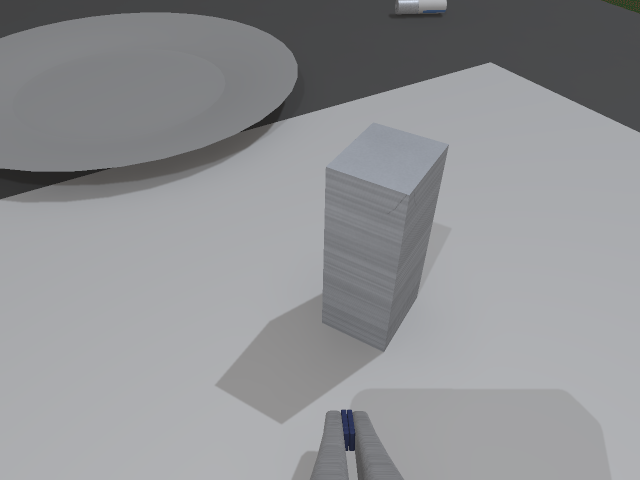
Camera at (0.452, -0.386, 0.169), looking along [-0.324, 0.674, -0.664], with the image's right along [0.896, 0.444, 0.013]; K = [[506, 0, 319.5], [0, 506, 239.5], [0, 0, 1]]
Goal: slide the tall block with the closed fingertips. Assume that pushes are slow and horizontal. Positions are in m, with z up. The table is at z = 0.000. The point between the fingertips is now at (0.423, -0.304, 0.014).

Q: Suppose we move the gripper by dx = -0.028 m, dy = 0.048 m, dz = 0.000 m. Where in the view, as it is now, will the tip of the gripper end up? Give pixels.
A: (332, 293)

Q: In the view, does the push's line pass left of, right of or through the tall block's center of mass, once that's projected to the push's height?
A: Left of it

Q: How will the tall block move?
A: It slides, and turns clockwise by about 20° (seen from above).
